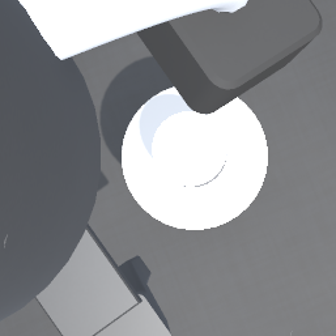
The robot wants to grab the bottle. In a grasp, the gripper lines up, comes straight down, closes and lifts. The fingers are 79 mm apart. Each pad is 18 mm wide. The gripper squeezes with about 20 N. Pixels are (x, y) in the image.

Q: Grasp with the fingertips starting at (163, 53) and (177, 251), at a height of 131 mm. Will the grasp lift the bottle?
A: Yes
